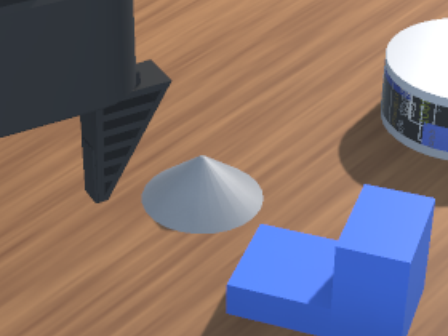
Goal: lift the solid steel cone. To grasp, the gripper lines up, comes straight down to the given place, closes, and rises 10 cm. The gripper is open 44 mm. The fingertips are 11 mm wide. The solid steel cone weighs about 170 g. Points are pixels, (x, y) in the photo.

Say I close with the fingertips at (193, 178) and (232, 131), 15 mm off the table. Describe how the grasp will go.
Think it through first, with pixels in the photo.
Way in: a finger hits the solid steel cone at (196, 174).
Answer: A finger hits the solid steel cone on the way in.
